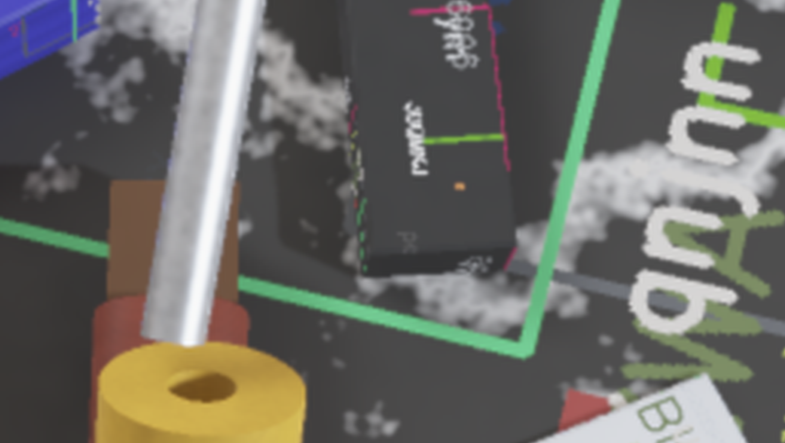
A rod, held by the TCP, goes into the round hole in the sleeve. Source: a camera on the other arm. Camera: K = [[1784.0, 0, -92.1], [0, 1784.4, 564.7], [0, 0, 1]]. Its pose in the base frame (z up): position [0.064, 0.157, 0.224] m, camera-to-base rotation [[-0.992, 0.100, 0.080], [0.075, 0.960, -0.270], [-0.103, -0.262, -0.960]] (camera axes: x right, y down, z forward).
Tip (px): (172, 339)
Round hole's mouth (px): (201, 386)
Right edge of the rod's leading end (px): (204, 344)
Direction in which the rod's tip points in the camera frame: [-0.14, 0.96, 0.24]
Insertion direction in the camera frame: [0.01, 0.84, 0.55]
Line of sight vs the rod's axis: 84 degrees
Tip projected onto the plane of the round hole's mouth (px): (170, 372)
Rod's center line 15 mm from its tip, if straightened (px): (186, 159)
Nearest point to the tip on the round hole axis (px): (204, 353)
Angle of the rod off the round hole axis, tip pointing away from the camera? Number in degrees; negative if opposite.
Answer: -20
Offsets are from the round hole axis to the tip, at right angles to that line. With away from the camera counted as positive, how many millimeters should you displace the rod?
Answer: -2 mm
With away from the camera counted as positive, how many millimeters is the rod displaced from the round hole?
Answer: 2 mm
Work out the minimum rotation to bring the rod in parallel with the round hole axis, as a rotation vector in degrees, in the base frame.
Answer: [-19, 8, 4]
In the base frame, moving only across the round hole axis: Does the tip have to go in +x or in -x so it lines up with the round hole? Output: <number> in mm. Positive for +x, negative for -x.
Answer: -2
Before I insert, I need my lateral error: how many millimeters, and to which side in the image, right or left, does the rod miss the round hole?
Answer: 3 mm, left
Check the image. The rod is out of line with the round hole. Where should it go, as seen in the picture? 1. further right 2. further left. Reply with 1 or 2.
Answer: 1
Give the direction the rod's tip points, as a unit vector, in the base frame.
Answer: [0.25, 0.85, -0.47]
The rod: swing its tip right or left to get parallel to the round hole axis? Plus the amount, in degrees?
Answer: 5 degrees right
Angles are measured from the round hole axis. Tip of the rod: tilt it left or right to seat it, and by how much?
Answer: Right by 5°
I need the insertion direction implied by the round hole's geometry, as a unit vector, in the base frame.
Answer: [0.12, 0.66, -0.75]
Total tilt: 21 degrees
